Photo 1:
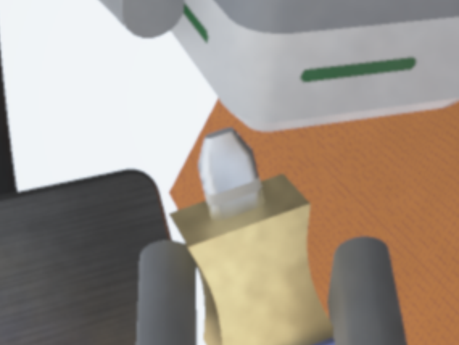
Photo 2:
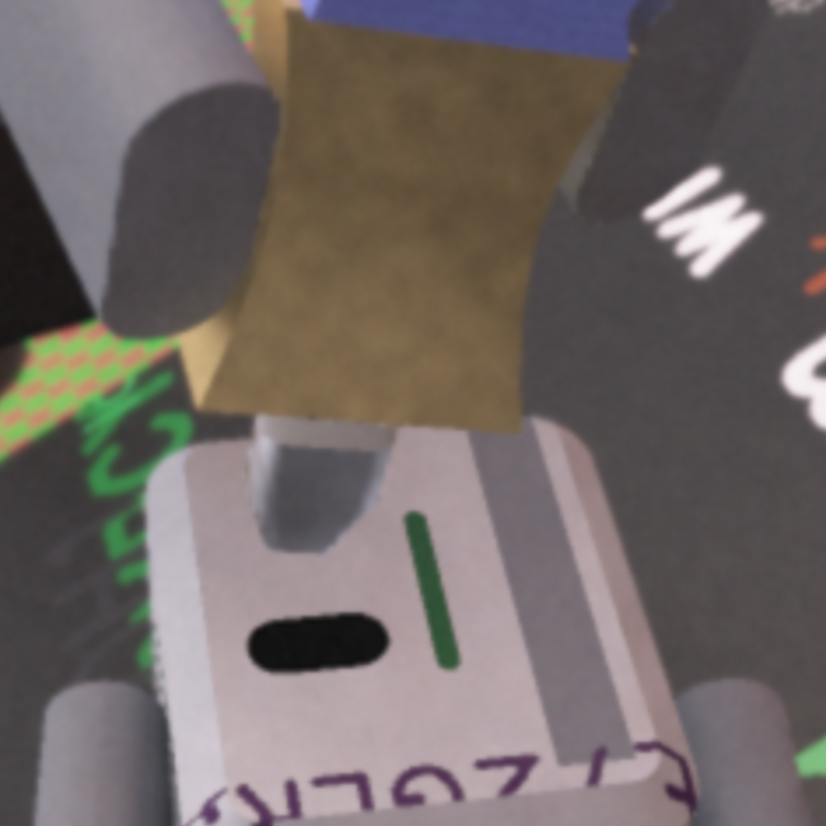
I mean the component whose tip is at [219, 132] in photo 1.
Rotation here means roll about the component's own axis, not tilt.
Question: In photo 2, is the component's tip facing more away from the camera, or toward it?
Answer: away
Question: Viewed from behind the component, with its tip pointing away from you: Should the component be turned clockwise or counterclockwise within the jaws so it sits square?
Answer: counterclockwise
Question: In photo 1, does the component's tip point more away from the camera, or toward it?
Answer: toward
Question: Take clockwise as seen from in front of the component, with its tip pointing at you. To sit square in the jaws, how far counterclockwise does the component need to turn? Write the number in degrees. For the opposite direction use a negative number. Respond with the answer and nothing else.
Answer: -15
